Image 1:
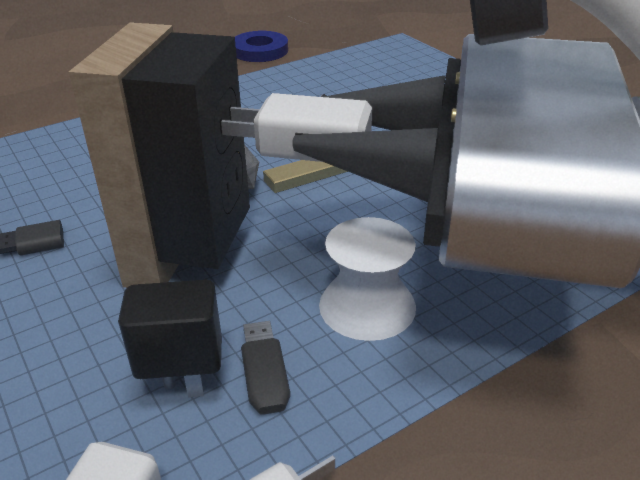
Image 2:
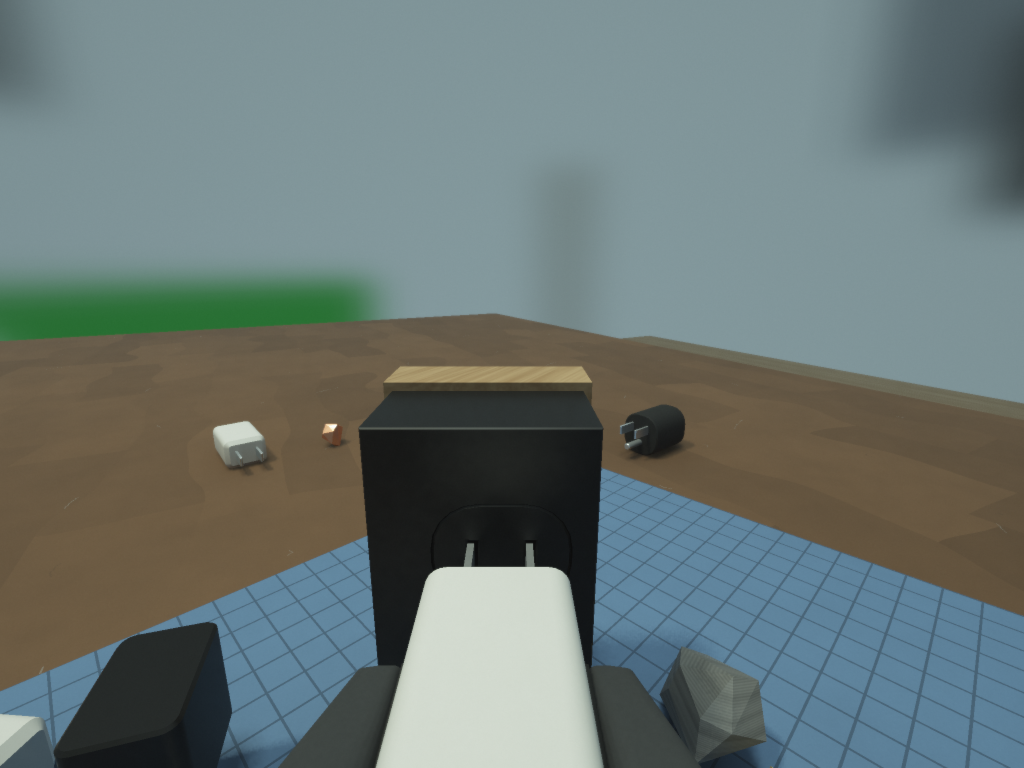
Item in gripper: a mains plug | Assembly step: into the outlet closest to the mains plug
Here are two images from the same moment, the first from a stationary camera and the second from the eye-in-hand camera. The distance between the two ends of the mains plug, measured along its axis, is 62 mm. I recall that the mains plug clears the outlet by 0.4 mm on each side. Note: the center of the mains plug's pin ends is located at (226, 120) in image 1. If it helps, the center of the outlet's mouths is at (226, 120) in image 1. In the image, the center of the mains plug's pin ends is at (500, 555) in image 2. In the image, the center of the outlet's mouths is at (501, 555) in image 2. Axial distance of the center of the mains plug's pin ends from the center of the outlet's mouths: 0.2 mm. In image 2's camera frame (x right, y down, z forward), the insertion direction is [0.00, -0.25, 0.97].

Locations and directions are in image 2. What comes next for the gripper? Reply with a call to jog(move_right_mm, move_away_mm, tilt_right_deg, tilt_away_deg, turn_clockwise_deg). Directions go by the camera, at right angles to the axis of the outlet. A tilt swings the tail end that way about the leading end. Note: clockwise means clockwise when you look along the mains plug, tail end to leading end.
jog(0.3, 0.2, 0, 0, 0)

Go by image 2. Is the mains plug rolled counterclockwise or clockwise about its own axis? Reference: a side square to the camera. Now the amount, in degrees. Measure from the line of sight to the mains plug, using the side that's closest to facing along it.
Counterclockwise, 2 degrees
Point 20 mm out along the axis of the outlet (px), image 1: (270, 124)
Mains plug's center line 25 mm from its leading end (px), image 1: (282, 125)
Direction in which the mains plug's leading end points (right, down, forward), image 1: [-0.98, -0.11, 0.17]
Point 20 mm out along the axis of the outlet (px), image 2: (499, 621)
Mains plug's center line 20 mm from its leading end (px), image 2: (497, 620)
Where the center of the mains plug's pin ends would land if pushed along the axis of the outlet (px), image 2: (500, 554)
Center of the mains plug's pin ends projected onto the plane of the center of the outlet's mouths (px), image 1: (226, 120)
